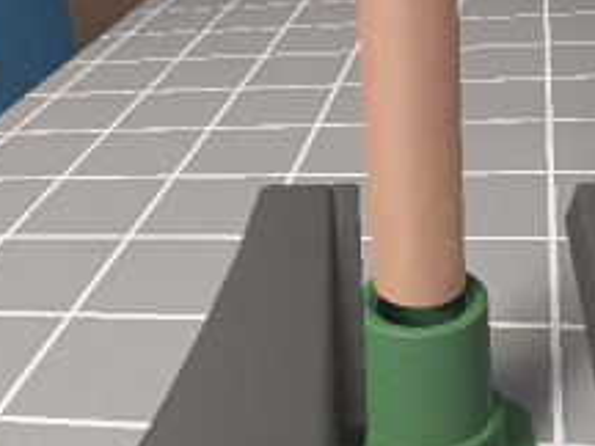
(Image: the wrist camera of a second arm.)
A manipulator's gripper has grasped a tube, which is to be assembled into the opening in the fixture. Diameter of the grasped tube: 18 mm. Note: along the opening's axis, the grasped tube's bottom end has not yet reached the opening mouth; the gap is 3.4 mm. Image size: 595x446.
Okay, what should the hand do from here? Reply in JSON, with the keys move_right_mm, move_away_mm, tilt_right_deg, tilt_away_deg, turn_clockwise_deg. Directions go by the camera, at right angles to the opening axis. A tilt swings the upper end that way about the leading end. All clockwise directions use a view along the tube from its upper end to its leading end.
{"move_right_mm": 0.0, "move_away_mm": 0.1, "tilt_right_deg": -2, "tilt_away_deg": 0, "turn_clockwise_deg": 0}

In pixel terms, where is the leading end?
(420, 282)

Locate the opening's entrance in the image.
(420, 296)

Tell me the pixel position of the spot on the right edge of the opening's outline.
(466, 293)

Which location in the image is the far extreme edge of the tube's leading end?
(418, 259)

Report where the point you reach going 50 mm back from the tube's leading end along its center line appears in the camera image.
(409, 45)

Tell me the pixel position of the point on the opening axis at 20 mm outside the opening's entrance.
(413, 209)

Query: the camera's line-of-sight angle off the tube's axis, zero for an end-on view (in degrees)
58°

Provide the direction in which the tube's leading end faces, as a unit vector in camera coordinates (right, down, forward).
[0.08, 0.92, 0.39]

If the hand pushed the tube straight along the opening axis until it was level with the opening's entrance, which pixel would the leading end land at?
(421, 296)
